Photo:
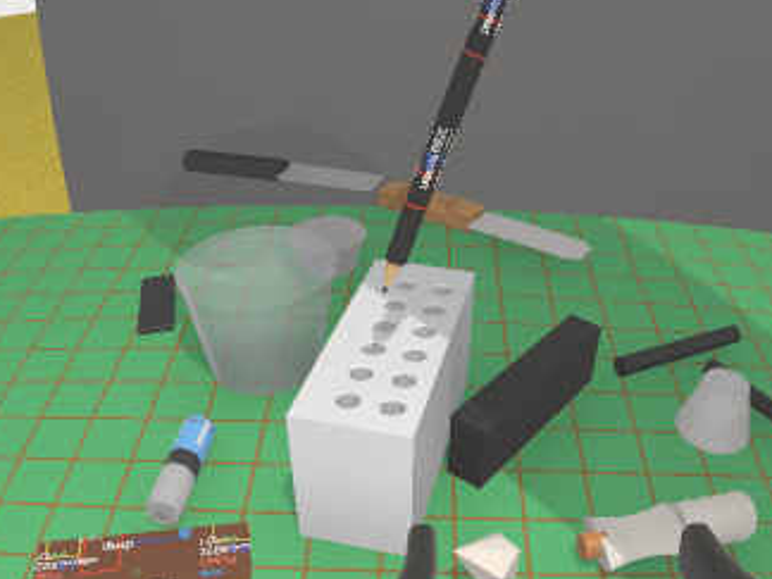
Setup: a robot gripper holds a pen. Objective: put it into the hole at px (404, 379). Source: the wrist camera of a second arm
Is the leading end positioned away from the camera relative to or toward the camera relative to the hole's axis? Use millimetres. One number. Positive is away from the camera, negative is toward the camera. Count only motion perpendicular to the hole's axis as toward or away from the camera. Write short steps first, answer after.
Leading end at [383, 293], hole at [404, 379]
Gap along the axis ≈ 31.7 mm
Pushed straight in, it lands at [383, 370]
Its miss has a component of 8.4 px away from the camera
Scale that way ≈ 1.73 px/mm
Offset = 8.4 / 1.73 = 4.9 mm
Answer: 4.9
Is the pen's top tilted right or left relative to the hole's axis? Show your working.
Leading end at [383, 293]
50 mm back along its center line: [433, 159]
If it were straight, that would be at [383, 152]
The difference has a component of 49.7 px right
At about 3.38 px/mm, that's 49.7 / 3.38 = 14.7 mm
Its top leans asin(14.7 / 50) = 17° that way, so its leading end points left
Answer: right
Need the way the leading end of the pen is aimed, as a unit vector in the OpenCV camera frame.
[-0.34, 0.69, 0.63]
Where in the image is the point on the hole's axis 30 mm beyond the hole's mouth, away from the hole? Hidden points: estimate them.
[405, 306]
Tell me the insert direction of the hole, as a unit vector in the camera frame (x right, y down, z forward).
[-0.05, 0.72, 0.69]
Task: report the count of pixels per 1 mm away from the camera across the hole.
1.8
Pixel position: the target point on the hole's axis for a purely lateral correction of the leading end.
[405, 301]
